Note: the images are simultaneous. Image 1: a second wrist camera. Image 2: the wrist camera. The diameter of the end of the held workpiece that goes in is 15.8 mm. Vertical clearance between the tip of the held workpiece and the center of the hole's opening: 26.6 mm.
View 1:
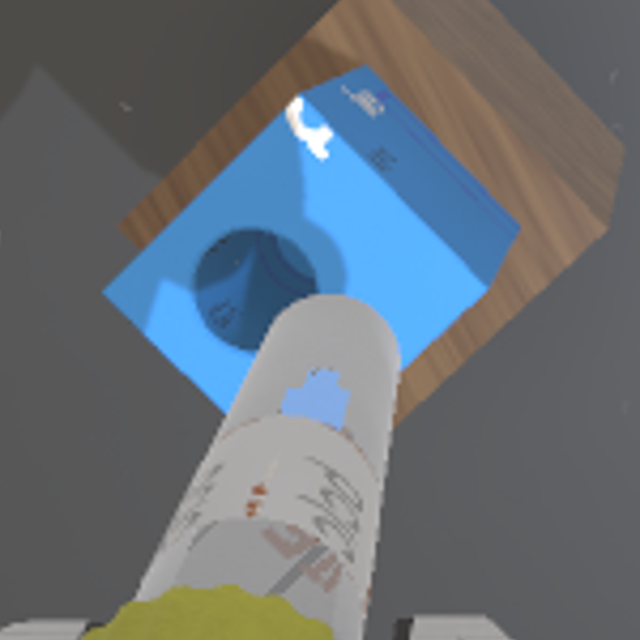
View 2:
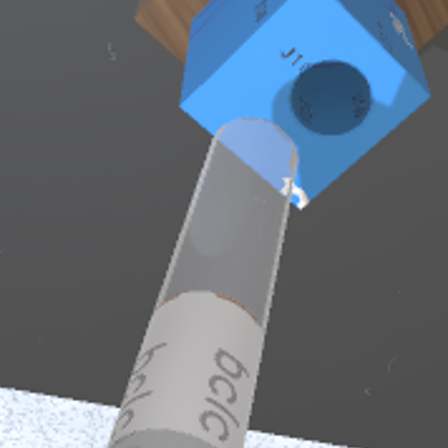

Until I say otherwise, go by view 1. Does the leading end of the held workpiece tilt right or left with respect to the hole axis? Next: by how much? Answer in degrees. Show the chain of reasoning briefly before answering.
Leading end at [331, 358]
50 mm back along its center line: [290, 493]
If it were straight, that would be at [219, 499]
The difference has a component of 70.2 px right
At about 11.37 px/mm, that's 70.2 / 11.37 = 6.2 mm
Its rear end leans asin(6.2 / 50) = 7° that way, so its leading end points left
Answer: Left, 7°

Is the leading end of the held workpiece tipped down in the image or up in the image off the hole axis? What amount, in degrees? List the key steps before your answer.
Leading end at [331, 358]
50 mm back along its center line: [290, 493]
If it were straight, that would be at [219, 499]
The difference has a component of 5.9 px up in the image
At about 10.91 px/mm, that's 5.9 / 10.91 = 0.5 mm
Its rear end leans asin(0.5 / 50) = 1° that way, so its leading end points down in the image
Answer: Down, 1°
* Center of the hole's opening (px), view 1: [254, 292]
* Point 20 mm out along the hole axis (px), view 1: [213, 327]
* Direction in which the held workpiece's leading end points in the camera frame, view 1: [-0.08, -0.23, 0.97]
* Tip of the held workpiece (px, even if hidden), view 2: [254, 154]
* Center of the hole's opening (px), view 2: [331, 100]
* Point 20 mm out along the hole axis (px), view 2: [337, 145]
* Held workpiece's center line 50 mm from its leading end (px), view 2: [209, 323]
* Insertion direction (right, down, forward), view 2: [-0.08, -0.61, 0.79]
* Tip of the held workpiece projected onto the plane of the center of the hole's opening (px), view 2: [255, 92]
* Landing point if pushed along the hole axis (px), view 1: [371, 309]
